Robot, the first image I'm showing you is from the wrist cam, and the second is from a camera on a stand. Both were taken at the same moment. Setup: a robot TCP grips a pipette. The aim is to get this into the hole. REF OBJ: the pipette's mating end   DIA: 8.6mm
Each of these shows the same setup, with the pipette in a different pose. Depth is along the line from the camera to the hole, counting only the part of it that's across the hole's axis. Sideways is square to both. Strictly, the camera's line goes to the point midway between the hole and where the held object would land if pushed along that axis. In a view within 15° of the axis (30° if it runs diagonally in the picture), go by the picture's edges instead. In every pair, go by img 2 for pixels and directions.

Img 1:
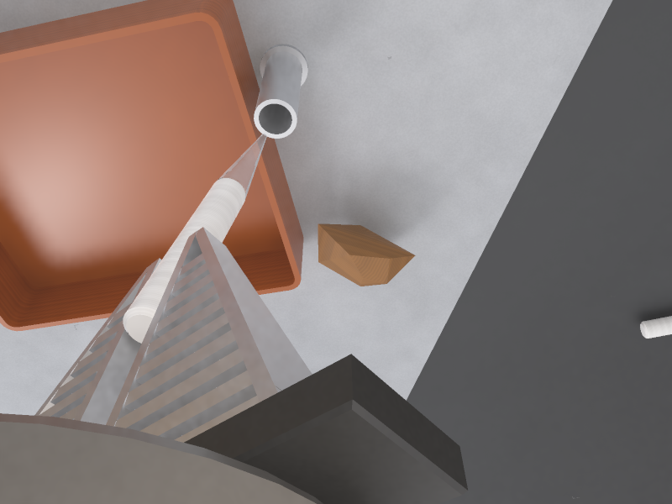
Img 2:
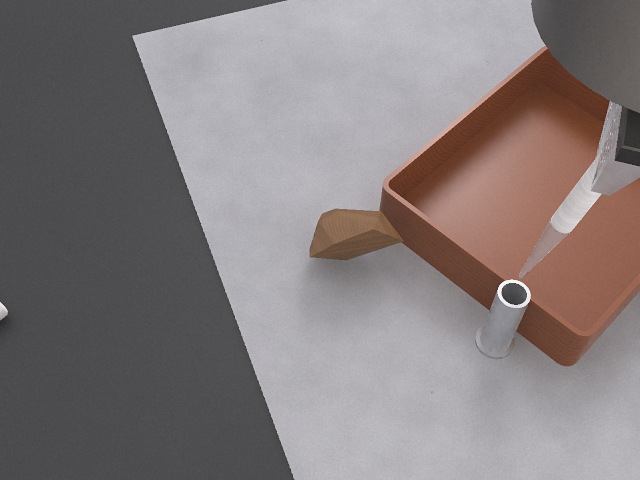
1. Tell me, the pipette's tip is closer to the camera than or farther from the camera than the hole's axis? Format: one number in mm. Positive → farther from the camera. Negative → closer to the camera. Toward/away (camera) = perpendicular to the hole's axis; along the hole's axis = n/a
3.8
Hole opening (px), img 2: (514, 293)

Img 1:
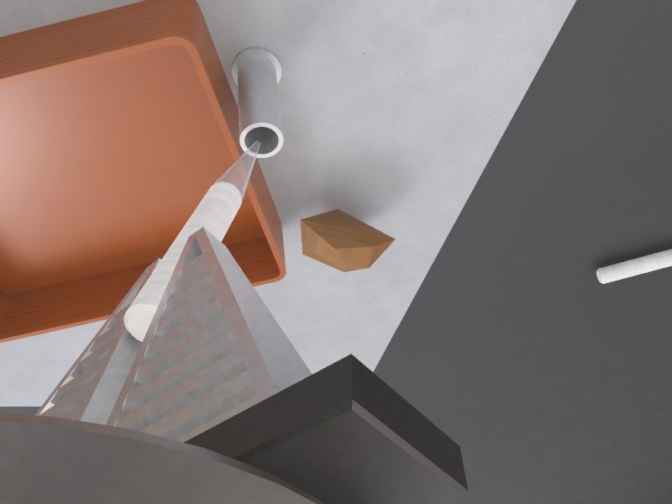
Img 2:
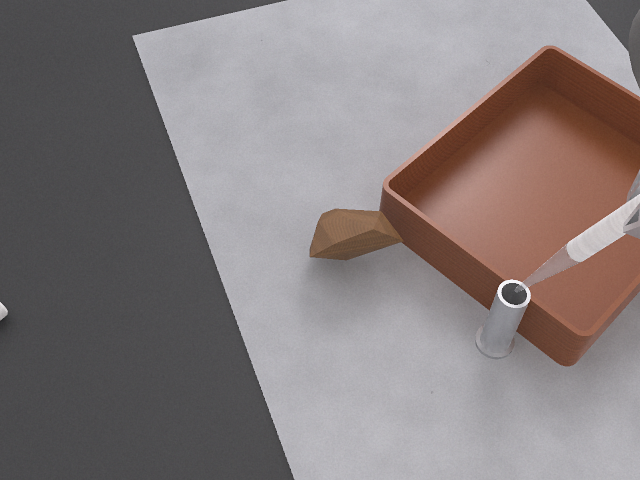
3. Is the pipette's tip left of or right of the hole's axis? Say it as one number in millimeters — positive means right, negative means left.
0.2
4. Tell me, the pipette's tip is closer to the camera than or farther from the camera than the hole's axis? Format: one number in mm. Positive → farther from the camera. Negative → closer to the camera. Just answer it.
1.4
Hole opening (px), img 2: (514, 293)

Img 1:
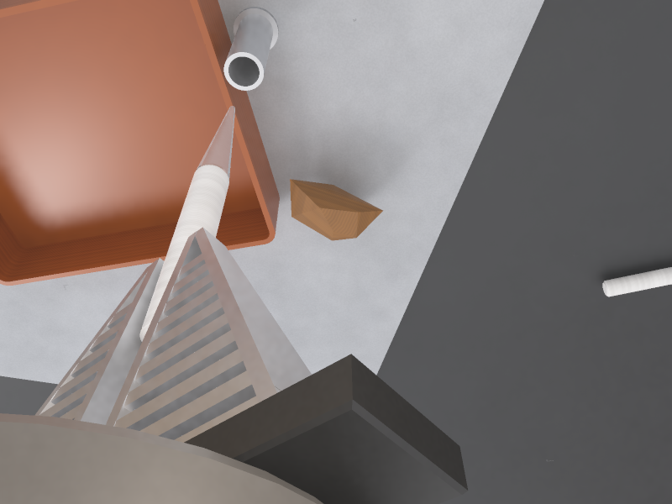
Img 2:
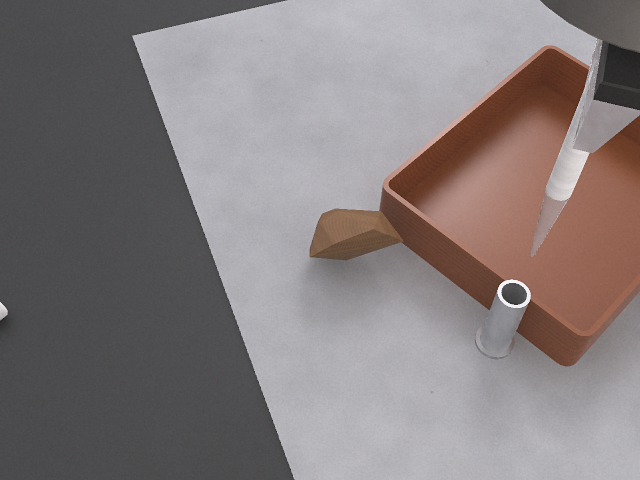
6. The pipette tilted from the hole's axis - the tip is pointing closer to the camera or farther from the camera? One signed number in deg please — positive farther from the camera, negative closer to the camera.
0
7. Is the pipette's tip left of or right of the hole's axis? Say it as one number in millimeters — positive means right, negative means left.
0.7
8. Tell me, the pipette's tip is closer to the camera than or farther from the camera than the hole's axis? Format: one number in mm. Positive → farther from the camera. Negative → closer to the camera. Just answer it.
-0.5
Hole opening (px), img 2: (514, 293)

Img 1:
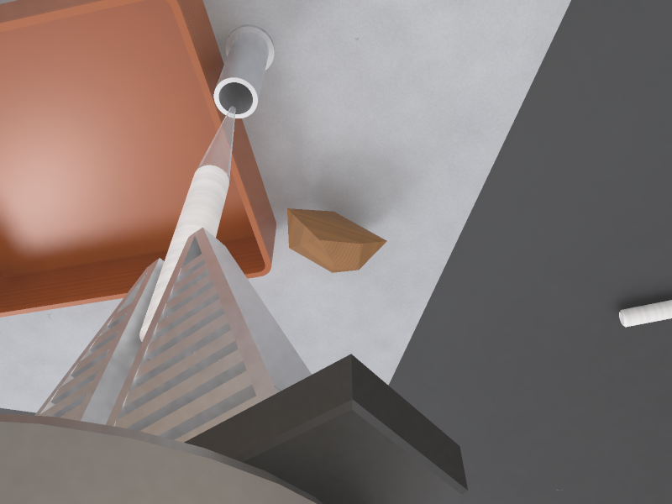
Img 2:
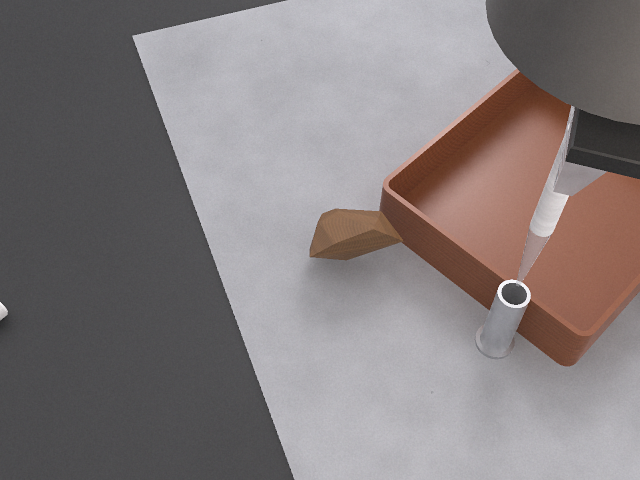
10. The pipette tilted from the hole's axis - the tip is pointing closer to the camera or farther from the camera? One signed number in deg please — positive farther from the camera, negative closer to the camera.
0
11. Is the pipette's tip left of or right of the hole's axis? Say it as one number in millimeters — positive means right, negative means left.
0.0
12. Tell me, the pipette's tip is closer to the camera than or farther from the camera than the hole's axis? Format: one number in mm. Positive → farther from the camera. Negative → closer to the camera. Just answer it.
0.0
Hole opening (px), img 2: (514, 293)

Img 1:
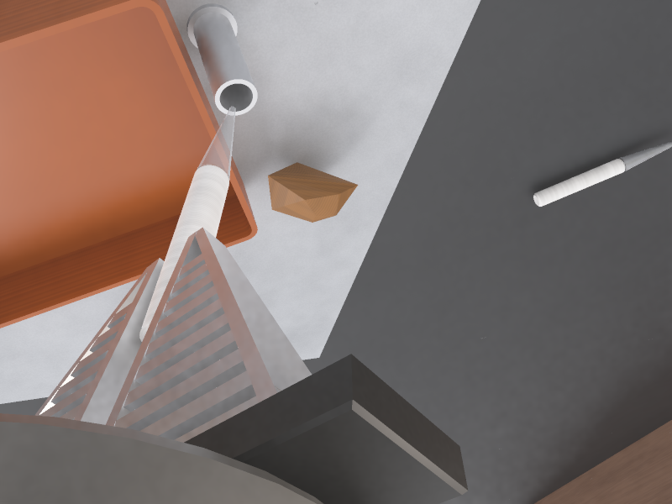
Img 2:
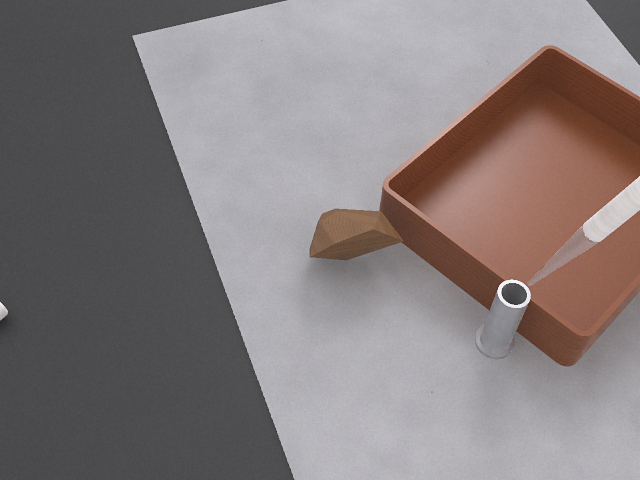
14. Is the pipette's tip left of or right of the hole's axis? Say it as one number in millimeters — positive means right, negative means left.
4.0
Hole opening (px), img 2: (514, 293)
